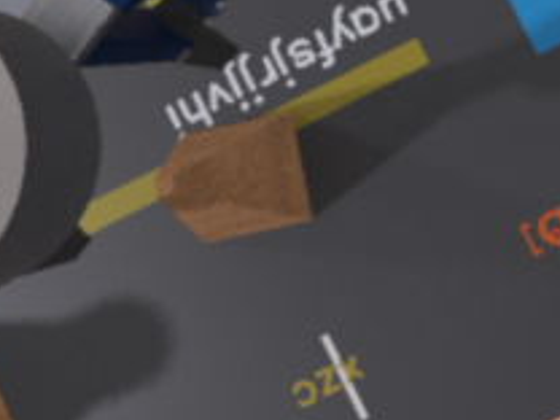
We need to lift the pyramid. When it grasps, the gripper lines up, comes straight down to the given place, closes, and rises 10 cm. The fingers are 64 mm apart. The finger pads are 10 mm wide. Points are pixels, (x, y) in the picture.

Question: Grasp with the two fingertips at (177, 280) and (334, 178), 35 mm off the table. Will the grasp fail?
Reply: Yes.
